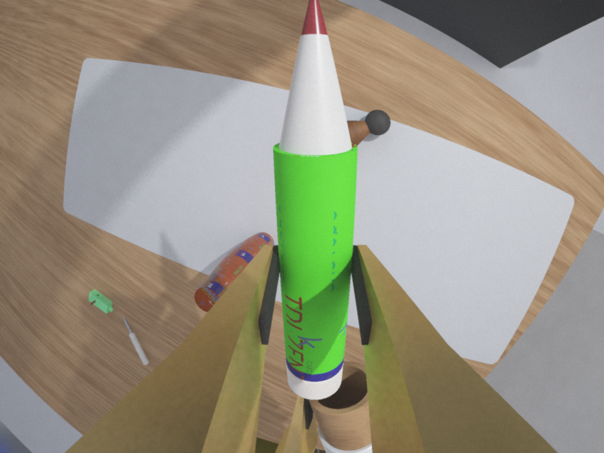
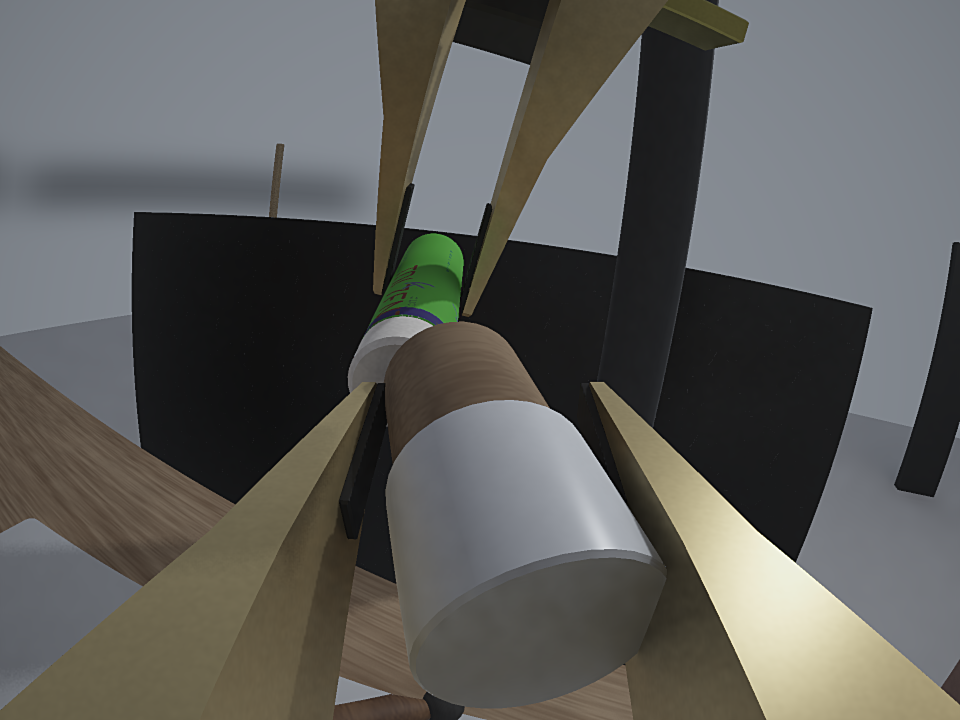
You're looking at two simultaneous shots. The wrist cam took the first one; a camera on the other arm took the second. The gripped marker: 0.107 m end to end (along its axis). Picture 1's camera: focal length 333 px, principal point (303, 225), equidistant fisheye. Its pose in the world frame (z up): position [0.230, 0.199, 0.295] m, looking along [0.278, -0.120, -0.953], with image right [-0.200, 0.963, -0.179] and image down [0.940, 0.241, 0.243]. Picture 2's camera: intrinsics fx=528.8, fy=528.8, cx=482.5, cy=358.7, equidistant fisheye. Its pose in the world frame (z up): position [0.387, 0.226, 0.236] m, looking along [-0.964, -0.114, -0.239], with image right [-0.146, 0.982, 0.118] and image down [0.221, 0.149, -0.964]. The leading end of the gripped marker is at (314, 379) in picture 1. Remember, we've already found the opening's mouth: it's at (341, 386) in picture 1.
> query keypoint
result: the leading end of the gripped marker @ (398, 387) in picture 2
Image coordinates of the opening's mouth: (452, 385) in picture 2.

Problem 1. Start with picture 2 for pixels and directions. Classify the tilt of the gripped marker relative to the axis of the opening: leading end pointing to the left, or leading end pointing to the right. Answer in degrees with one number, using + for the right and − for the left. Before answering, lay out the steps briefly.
Leading end at (398, 387)
50 mm back along its center line: (425, 290)
If it were straight, that would be at (382, 289)
The difference has a component of 41.5 px to the right
At about 3.96 px/mm, that's 41.5 / 3.96 = 10.5 mm
Its tail end leans asin(10.5 / 50) = 12° that way, so its leading end points to the left
So: -12
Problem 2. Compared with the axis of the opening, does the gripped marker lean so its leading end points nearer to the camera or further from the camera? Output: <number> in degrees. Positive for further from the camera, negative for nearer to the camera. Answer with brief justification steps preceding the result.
Leading end at (398, 387)
50 mm back along its center line: (425, 290)
If it were straight, that would be at (382, 289)
The difference has a component of 10.2 px further from the camera
At about 3.72 px/mm, that's 10.2 / 3.72 = 2.7 mm
Its tail end leans asin(2.7 / 50) = 3° that way, so its leading end points nearer to the camera
So: -3
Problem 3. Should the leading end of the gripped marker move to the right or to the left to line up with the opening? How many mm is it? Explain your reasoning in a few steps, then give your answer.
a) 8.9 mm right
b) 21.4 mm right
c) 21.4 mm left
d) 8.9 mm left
Leading end at (398, 387), opening at (452, 385)
Gap along the axis ≈ 1.9 mm
Pushed straight in, it lands at (399, 393)
Its miss has a component of 53.9 px to the left
Scale that way ≈ 6.07 px/mm
Offset = 53.9 / 6.07 = 8.9 mm
So: a
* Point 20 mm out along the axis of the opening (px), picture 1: (330, 345)
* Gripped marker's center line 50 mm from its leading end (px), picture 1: (315, 252)
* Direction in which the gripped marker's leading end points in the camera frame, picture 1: [0.02, 0.89, 0.45]
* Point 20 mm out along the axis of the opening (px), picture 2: (435, 335)
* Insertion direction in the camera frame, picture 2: [0.22, 0.45, -0.87]
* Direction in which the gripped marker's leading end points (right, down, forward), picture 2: [0.01, 0.44, -0.90]
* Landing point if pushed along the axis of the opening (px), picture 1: (315, 383)
